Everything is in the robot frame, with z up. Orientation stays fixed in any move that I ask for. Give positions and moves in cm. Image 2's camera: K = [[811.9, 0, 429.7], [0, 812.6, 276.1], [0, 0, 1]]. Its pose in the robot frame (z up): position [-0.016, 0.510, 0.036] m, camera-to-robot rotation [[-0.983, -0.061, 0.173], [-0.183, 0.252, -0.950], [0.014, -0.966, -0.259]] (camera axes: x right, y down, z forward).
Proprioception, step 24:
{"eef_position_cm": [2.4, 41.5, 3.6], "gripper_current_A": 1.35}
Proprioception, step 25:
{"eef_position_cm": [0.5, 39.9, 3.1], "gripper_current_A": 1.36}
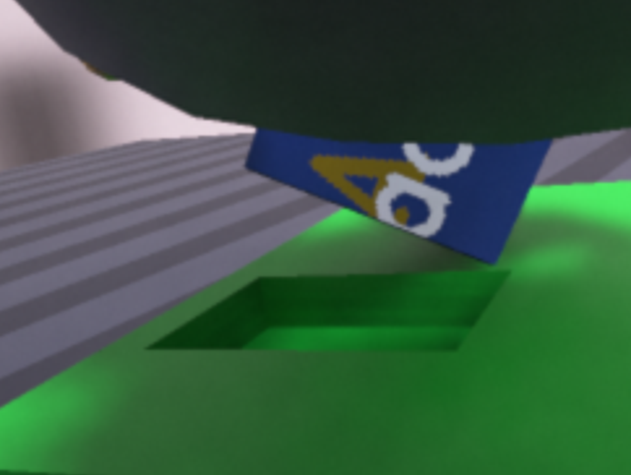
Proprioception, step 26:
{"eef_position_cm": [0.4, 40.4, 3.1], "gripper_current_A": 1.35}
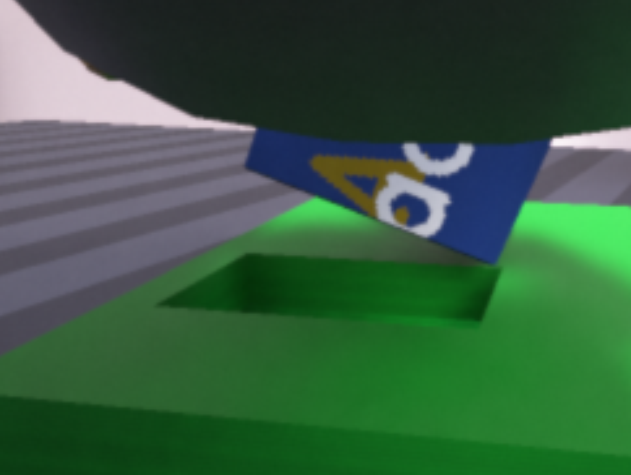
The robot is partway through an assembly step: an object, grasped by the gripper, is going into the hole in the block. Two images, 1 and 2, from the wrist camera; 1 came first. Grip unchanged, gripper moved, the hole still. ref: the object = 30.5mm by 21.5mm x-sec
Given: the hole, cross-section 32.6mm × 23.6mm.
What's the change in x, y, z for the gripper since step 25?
[-0.1, 0.5, 0.0]
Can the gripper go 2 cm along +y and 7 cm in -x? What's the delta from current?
[-7.0, 2.0, 0.0]
